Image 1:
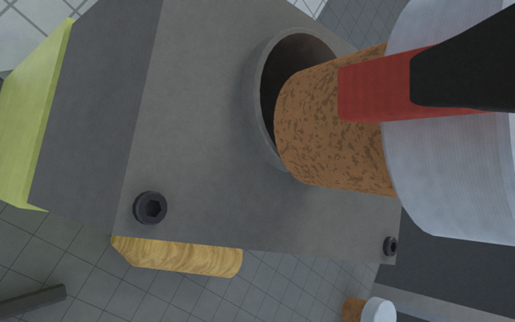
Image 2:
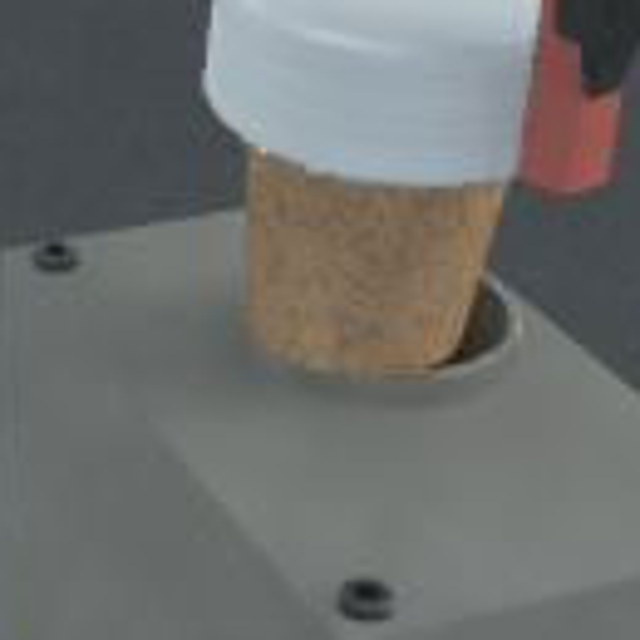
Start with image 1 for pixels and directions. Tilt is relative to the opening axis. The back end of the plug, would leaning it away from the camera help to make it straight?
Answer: No

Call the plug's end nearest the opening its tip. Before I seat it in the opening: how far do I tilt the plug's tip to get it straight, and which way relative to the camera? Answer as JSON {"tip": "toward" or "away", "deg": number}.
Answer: {"tip": "away", "deg": 2.0}

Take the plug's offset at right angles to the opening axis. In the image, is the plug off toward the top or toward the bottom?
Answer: Bottom

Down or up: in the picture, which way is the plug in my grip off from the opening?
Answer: down
